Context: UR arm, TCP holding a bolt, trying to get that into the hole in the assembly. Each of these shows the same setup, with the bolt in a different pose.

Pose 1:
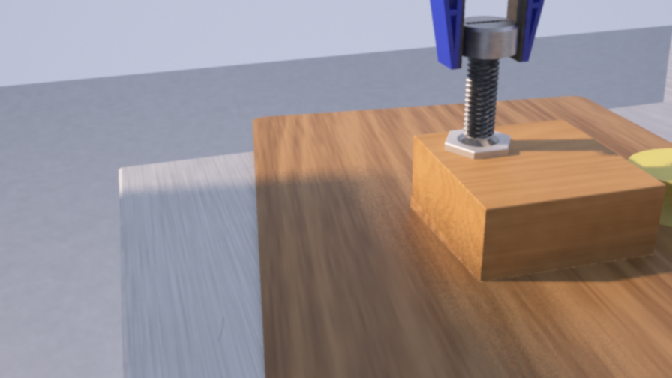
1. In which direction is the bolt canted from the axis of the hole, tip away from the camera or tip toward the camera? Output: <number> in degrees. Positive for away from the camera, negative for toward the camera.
0
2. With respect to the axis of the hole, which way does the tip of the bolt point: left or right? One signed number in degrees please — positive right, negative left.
0
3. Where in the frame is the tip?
(478, 135)
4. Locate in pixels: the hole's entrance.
(478, 139)
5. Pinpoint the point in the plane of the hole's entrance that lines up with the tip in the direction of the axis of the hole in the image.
(478, 139)
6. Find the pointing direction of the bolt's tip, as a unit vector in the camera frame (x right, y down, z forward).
[0.02, 0.90, 0.43]

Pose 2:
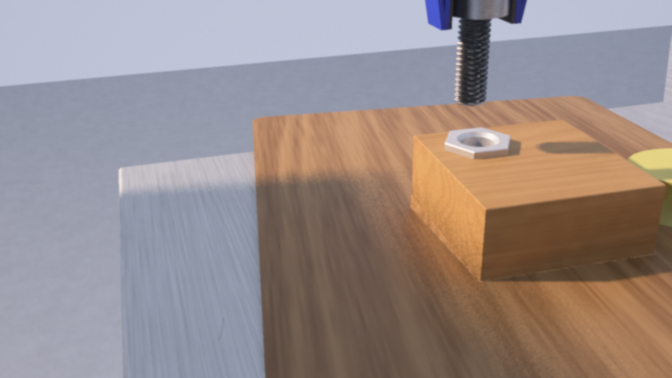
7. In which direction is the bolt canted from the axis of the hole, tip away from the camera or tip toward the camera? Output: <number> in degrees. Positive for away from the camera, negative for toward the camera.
0
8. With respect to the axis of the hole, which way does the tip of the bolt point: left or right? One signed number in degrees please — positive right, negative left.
0
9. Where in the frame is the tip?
(469, 101)
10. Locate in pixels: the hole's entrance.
(478, 139)
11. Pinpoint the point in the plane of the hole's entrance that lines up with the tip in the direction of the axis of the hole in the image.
(467, 141)
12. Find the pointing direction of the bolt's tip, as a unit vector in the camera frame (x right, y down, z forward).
[0.02, 0.90, 0.43]

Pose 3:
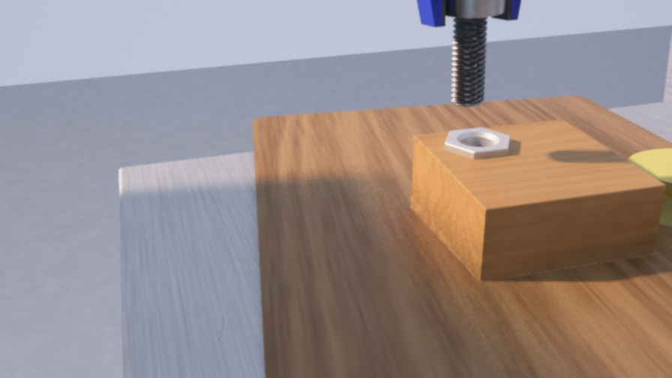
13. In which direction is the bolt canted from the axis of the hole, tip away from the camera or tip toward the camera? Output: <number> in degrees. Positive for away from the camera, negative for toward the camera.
1
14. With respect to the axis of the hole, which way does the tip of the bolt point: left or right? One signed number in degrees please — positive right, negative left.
1
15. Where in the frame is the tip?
(467, 102)
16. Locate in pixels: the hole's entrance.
(478, 139)
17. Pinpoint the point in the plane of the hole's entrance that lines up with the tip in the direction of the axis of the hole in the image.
(464, 150)
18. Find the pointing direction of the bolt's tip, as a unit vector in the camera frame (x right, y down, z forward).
[0.05, 0.90, 0.44]

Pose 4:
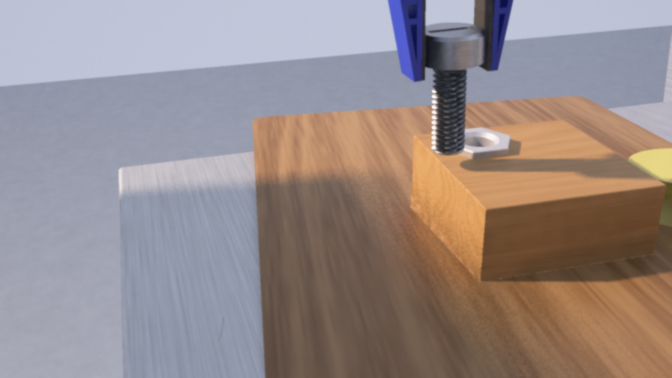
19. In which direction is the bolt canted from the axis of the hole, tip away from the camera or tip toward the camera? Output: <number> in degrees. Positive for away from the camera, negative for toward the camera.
1
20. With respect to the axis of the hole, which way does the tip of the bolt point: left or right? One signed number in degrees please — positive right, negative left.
1
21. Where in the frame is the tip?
(448, 149)
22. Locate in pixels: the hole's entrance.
(478, 139)
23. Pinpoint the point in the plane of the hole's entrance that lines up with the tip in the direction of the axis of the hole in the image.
(447, 158)
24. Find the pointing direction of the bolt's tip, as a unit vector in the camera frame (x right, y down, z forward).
[0.05, 0.90, 0.44]

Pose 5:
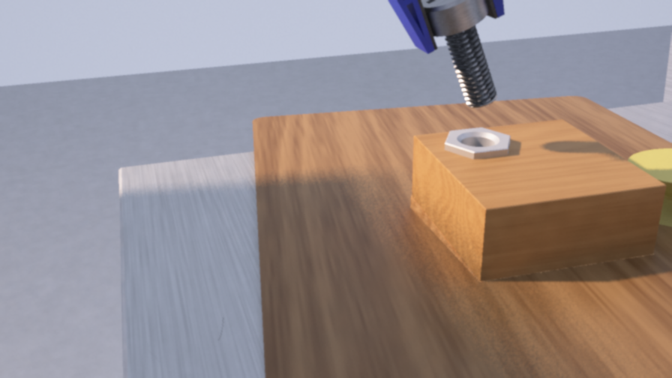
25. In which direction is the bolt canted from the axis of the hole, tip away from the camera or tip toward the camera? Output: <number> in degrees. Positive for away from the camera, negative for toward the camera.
10
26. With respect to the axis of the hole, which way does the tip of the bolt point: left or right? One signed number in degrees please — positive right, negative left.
19
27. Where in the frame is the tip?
(482, 100)
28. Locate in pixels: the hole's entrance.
(478, 139)
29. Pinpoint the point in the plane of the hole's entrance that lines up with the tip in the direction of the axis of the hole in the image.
(479, 140)
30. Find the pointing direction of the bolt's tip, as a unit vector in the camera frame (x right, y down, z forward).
[0.37, 0.79, 0.49]

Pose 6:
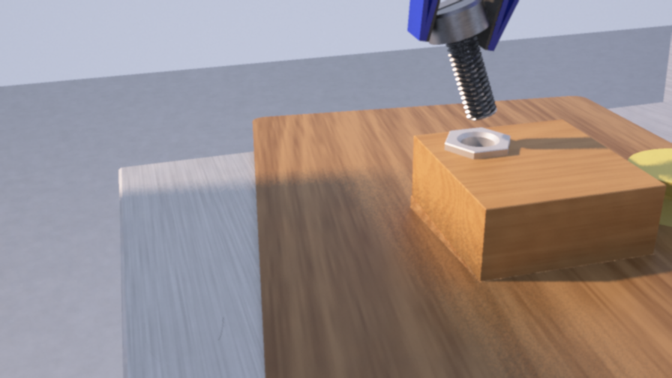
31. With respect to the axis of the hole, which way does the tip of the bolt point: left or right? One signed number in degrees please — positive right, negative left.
18
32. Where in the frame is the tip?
(482, 114)
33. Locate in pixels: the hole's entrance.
(478, 139)
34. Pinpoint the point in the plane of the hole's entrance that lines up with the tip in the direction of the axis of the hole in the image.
(480, 137)
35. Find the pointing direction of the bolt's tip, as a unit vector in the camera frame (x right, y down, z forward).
[0.33, 0.86, 0.38]

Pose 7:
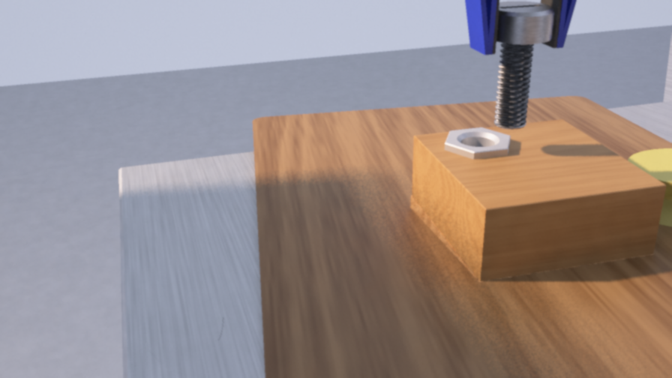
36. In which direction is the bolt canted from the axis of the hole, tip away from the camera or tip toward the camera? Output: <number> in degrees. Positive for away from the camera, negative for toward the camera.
0
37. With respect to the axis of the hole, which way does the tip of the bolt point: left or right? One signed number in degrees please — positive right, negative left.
0
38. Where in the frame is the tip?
(509, 124)
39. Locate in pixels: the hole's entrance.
(478, 139)
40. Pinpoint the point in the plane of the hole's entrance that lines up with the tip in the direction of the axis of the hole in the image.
(508, 143)
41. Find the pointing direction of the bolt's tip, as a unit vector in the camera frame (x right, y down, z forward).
[0.01, 0.91, 0.42]

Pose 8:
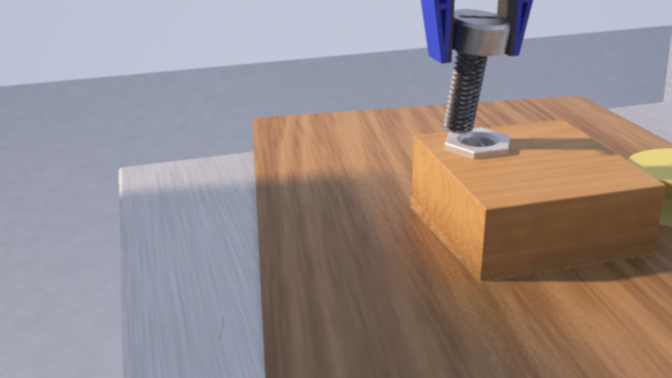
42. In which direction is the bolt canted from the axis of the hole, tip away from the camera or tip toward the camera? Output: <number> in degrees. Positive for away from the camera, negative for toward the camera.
2
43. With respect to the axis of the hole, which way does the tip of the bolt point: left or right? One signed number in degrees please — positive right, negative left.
-7
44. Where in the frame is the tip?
(457, 128)
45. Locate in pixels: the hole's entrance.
(478, 139)
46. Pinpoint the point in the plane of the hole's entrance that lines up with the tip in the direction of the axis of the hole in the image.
(457, 137)
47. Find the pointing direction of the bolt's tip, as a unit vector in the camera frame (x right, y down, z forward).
[-0.10, 0.87, 0.48]
